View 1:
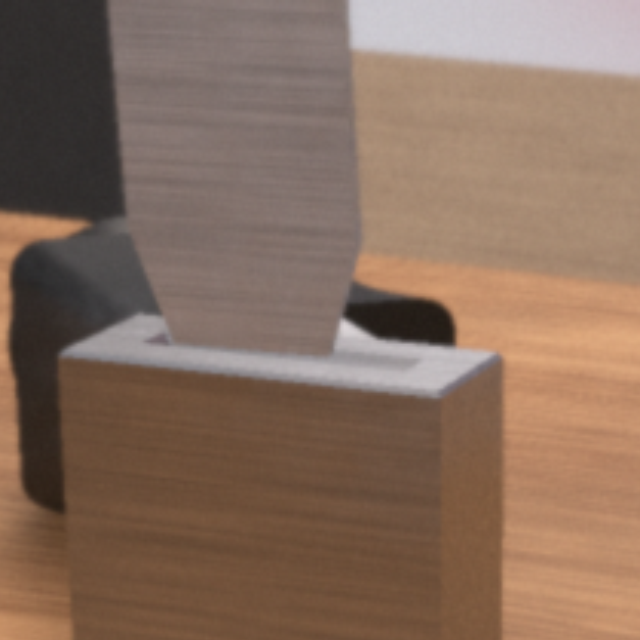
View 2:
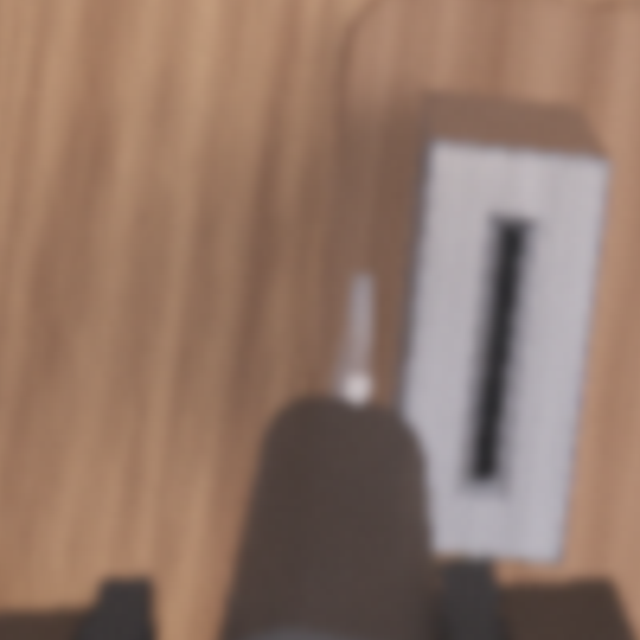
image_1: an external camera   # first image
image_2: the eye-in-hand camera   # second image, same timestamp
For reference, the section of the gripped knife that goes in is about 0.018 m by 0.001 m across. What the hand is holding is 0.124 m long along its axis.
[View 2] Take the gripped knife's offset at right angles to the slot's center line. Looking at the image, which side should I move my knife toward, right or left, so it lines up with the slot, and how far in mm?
Right, 11.6 mm

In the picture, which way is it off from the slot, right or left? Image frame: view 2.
left

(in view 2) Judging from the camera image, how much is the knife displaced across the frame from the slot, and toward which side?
11.6 mm toward the left

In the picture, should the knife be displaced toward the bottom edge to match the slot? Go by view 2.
No

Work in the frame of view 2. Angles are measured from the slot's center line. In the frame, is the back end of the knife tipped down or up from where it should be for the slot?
up

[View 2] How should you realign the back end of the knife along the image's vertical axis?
Tilt it down

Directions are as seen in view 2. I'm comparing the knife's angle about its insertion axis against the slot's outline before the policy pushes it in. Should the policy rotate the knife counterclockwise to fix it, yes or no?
Yes.
